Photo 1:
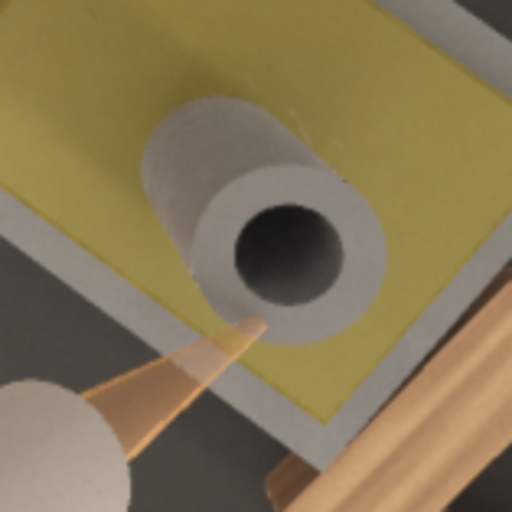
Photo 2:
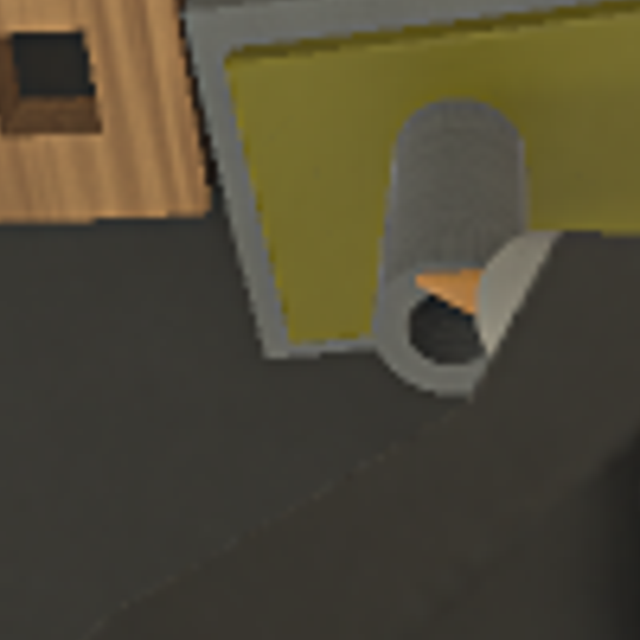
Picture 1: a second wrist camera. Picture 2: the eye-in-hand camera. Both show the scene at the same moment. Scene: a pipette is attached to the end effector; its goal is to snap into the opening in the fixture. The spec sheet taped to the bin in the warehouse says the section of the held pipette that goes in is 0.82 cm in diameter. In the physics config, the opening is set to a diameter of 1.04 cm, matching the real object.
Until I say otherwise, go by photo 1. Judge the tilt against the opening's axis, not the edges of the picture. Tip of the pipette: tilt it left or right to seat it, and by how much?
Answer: Left by 32°
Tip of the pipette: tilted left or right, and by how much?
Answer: Right by 32°
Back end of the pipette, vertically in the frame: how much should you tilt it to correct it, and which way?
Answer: 5°, up
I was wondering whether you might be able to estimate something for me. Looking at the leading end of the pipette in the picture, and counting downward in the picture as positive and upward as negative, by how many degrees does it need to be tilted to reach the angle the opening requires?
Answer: +5°
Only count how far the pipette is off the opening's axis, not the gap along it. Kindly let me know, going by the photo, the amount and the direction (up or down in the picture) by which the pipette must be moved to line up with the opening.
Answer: Up, 7.0 mm
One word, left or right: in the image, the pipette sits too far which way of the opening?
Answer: left
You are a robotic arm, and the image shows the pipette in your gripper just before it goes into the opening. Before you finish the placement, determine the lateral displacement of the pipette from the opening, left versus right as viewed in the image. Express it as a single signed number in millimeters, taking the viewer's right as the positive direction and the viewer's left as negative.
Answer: -2.7 mm
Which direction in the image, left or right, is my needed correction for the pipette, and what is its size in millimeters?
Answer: Right, 2.7 mm
